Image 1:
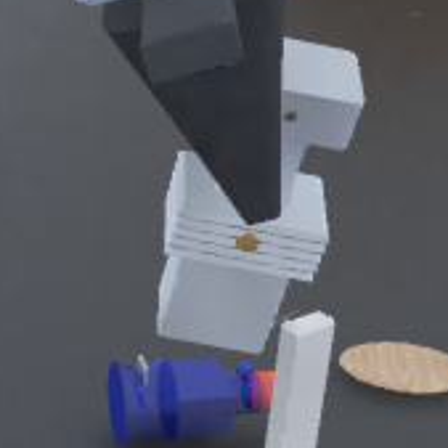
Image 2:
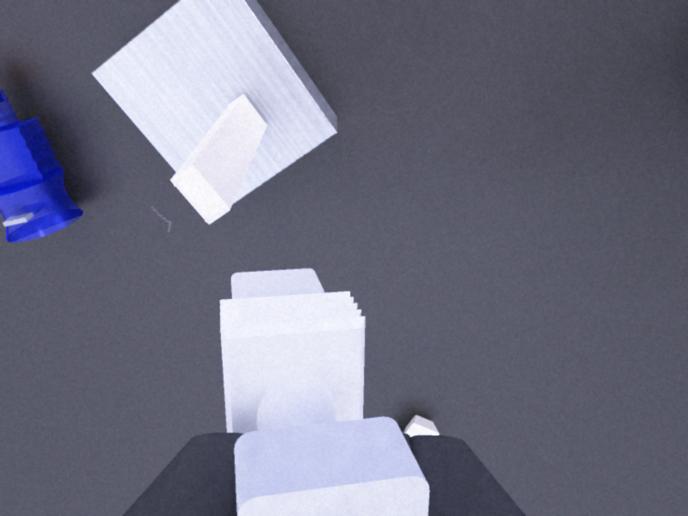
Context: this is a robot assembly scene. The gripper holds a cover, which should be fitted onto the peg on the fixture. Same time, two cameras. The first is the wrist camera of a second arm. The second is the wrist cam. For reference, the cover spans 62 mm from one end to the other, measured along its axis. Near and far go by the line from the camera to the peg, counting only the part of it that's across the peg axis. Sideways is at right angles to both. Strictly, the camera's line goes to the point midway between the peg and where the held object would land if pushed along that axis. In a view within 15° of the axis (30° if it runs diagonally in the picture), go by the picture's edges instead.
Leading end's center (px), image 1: [209, 319]
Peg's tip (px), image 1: [309, 319]
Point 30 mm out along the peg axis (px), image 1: [326, 195]
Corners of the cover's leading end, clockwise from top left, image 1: [159, 284], [259, 302], [261, 355], [157, 336]
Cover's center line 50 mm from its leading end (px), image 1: [277, 121]
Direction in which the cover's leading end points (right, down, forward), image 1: [-0.19, 0.75, 0.63]
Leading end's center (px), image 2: [275, 322]
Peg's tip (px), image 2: [199, 197]
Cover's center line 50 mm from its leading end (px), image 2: [315, 499]
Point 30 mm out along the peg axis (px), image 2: [153, 273]
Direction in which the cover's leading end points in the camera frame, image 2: [-0.20, -0.31, 0.93]
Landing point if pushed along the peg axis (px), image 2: [278, 303]
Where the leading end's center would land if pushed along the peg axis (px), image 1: [206, 348]
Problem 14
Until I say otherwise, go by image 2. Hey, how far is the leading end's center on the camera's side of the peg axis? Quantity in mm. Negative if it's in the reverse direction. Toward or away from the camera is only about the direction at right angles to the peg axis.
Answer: -16.7
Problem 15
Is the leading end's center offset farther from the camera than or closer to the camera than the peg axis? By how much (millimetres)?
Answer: Farther, 16.7 mm
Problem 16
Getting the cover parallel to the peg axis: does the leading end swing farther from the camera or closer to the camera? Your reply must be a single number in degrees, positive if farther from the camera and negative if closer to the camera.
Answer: -12
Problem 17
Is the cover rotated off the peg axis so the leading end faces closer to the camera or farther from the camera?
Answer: Farther
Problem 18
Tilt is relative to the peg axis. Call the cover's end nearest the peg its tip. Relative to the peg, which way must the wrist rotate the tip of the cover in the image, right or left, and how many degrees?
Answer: Right, 7 degrees
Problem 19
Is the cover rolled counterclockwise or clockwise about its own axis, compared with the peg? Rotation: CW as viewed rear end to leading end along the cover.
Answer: Clockwise
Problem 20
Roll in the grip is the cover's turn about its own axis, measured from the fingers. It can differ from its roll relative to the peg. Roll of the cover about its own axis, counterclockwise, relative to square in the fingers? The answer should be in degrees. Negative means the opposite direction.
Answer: 1
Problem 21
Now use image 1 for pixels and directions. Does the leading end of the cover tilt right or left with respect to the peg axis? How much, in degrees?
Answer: Left, 10°
